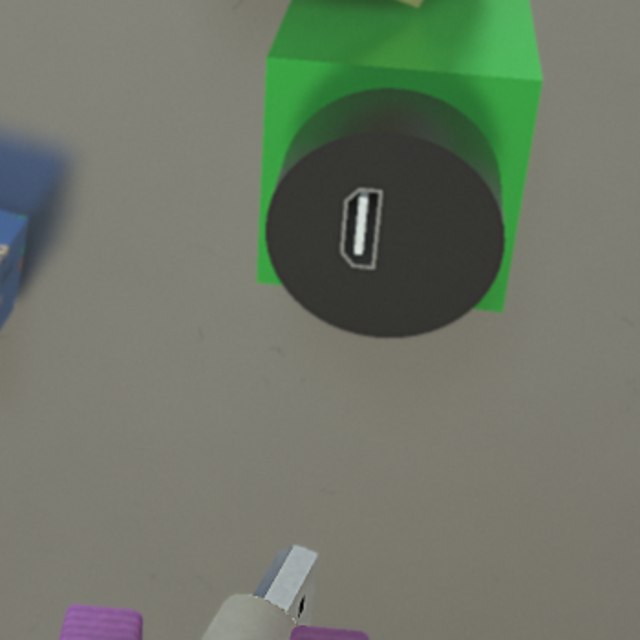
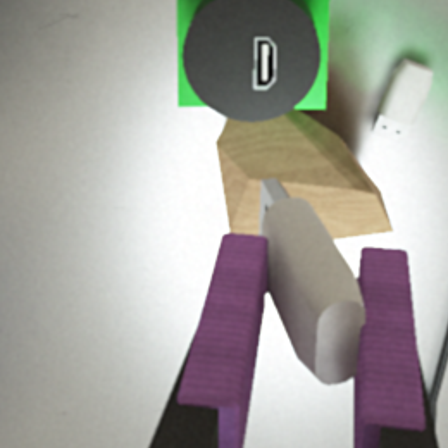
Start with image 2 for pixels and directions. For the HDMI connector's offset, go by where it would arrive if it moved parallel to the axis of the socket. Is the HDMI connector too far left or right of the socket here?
right

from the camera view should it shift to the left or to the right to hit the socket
to the left

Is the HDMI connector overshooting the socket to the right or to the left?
right

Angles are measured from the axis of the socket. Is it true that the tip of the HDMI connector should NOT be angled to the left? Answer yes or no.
yes

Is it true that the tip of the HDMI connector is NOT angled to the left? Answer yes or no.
no
